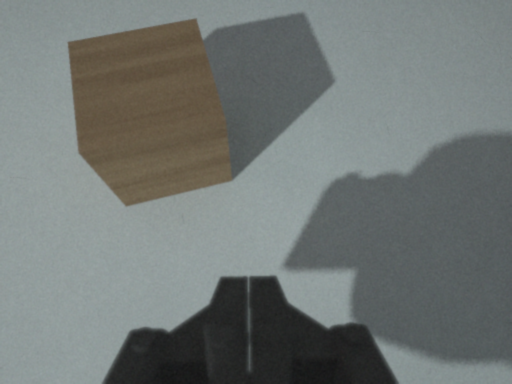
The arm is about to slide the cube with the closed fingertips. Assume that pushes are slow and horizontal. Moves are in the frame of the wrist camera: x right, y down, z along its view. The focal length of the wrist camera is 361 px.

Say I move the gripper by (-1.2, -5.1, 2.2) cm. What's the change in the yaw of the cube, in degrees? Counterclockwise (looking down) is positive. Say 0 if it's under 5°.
16

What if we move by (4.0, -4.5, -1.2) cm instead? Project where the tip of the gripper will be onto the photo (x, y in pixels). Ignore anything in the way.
(432, 104)

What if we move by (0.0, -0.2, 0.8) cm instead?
(249, 281)

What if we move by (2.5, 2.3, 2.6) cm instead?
(328, 344)

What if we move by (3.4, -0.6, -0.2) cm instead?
(387, 271)

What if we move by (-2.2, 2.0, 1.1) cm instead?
(171, 357)
